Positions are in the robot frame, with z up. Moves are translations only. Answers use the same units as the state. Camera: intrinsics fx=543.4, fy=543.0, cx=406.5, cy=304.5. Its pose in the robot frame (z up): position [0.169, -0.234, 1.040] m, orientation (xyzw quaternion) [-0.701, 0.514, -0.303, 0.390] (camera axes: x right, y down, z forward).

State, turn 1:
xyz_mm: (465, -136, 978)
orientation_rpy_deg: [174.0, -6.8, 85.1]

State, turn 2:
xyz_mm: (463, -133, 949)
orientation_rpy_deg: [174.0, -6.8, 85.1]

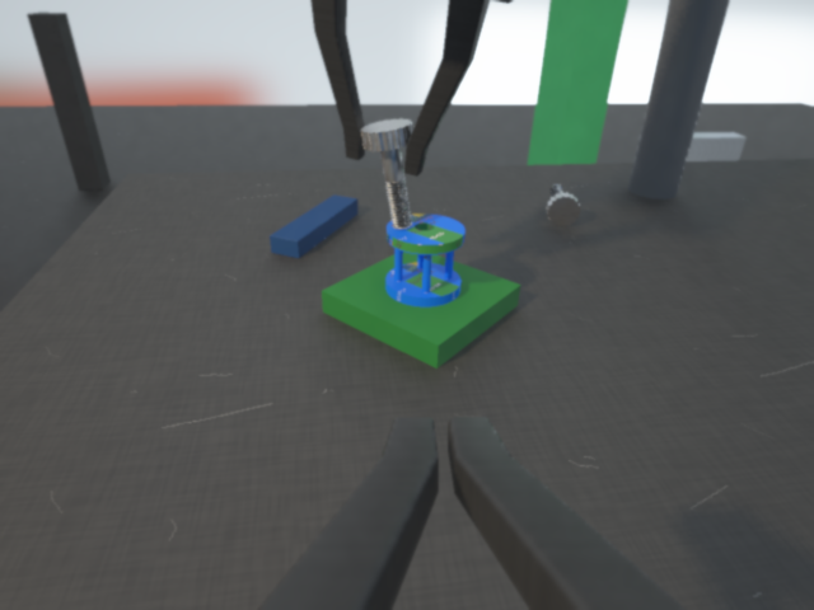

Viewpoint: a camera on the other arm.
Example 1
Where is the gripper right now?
(463, -133, 949)

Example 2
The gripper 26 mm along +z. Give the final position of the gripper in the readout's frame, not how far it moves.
(463, -133, 975)
